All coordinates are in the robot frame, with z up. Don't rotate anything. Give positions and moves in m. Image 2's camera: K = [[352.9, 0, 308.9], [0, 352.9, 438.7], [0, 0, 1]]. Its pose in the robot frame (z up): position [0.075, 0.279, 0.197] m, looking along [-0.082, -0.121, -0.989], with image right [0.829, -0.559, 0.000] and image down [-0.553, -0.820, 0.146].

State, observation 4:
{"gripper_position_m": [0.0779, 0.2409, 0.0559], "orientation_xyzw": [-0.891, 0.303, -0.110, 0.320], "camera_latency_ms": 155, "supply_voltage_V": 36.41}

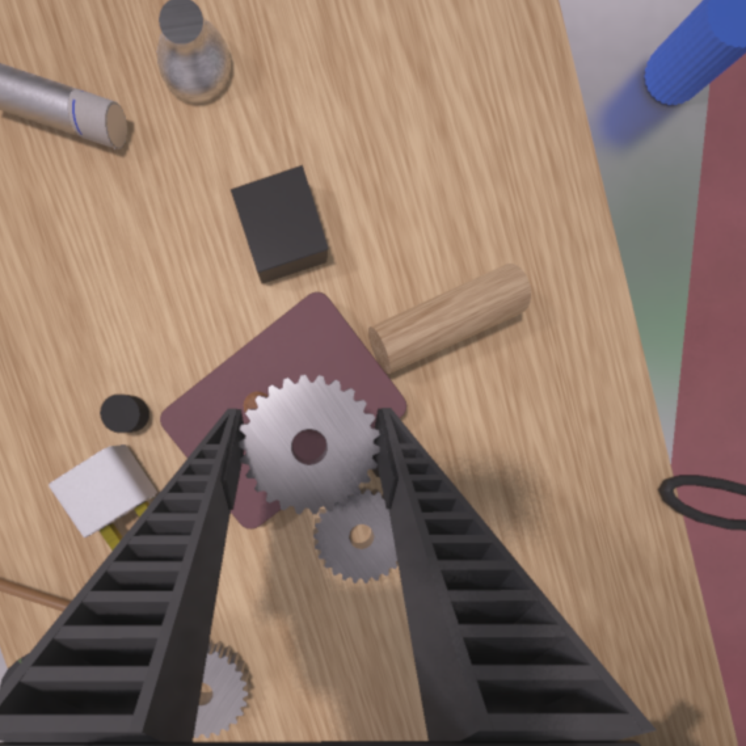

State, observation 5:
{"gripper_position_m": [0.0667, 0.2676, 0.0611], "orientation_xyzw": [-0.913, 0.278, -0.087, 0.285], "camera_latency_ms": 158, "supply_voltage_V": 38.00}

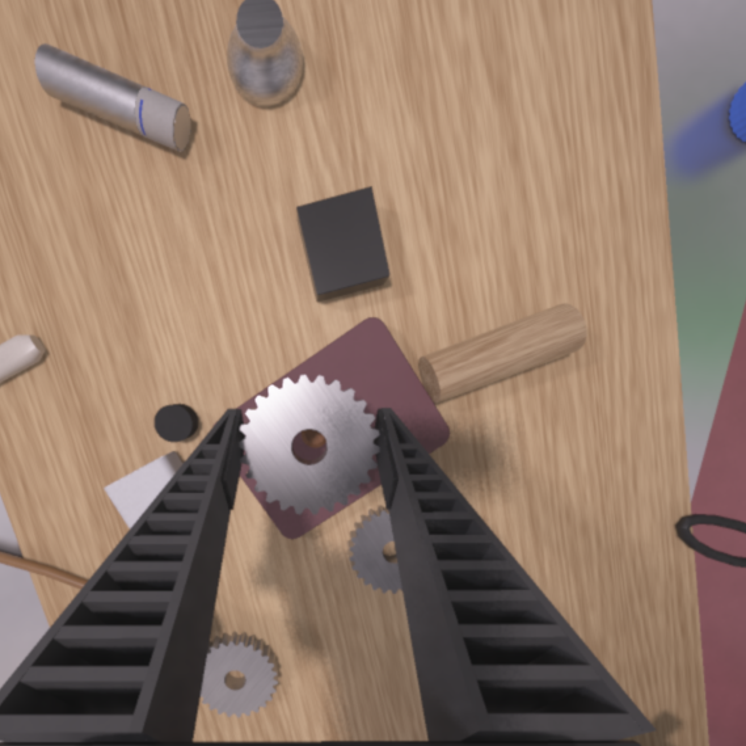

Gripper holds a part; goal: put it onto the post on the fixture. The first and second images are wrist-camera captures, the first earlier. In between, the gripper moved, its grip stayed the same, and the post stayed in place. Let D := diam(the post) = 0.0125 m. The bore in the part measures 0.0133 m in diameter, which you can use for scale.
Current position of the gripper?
[0.0667, 0.2676, 0.0611]
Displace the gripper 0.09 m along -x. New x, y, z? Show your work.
Now at [0.0667, 0.2676, 0.0611]
Move by [-0.0900, 0.0000, 0.0000]
x: 0.0667 - 0.0900 = -0.0233
y: 0.2676 + 0.0000 = 0.2676
z: 0.0611 + 0.0000 = 0.0611
Answer: [-0.0233, 0.2676, 0.0611]
